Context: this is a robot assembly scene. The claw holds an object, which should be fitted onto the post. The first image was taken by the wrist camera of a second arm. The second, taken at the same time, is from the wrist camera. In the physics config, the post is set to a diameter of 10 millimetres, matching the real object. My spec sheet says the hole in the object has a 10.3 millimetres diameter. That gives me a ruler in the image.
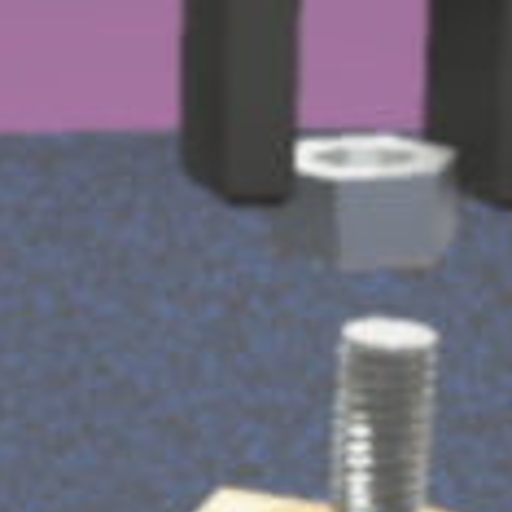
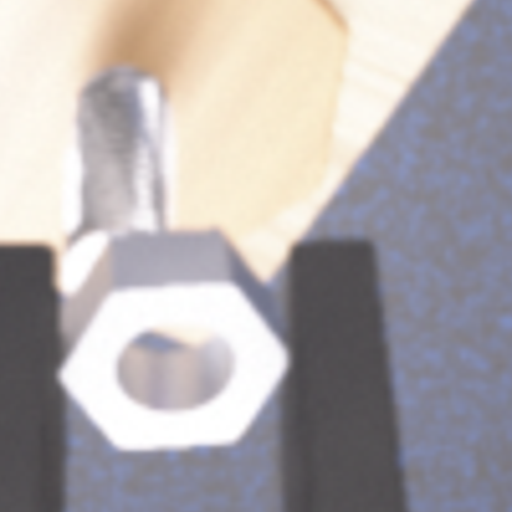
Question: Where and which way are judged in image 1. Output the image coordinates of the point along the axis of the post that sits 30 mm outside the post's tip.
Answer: (407, 32)

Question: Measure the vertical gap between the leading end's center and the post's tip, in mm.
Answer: 10.1 mm

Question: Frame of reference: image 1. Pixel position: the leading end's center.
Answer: (363, 243)

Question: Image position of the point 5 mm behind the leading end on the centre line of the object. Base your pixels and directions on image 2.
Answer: (171, 341)

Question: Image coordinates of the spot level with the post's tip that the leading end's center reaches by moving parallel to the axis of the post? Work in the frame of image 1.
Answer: (357, 345)

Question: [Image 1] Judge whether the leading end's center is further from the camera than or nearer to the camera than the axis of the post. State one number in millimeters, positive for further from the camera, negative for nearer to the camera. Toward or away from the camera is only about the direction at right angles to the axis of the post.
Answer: -5.8

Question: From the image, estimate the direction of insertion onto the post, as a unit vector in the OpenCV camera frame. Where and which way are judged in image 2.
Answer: [0.00, -0.50, 0.87]

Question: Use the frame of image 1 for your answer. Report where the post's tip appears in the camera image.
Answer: (389, 332)

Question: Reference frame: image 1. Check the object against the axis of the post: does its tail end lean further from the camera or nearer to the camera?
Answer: Nearer

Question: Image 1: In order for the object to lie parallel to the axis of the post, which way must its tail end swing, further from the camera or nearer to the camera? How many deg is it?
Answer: Further, 3°

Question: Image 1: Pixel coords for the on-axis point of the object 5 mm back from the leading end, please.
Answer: (363, 192)

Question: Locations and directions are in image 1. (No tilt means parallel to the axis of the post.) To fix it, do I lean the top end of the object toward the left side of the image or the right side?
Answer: Right side

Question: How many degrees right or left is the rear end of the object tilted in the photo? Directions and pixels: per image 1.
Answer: 4° left.

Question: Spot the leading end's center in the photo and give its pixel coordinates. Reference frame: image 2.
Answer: (166, 304)

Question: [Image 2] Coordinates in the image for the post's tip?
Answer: (116, 274)

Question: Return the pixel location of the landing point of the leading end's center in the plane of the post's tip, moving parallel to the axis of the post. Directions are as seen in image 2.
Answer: (166, 232)

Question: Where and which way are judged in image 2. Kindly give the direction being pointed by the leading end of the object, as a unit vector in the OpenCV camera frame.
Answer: [-0.08, -0.46, 0.88]

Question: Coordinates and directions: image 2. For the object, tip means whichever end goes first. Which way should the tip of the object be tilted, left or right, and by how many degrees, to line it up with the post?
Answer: Right, 5 degrees

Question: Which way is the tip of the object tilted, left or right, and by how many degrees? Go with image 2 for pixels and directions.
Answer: Left, 5 degrees
